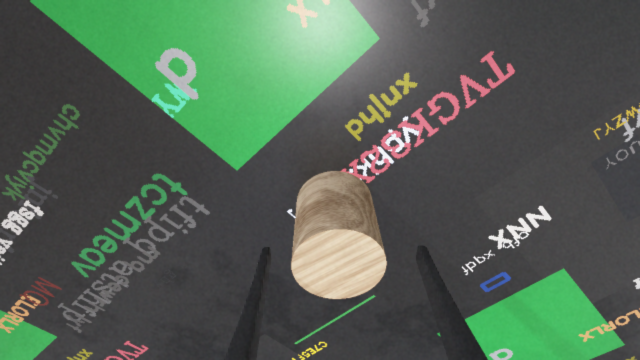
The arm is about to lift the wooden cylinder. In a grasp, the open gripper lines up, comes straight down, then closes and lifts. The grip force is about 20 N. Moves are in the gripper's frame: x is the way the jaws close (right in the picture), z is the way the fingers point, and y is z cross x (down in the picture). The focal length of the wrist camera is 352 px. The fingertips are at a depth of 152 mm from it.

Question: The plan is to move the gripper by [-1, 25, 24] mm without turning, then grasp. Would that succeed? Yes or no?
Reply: No

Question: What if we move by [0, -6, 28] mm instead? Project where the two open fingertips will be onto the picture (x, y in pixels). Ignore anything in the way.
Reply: [276, 204] and [404, 202]
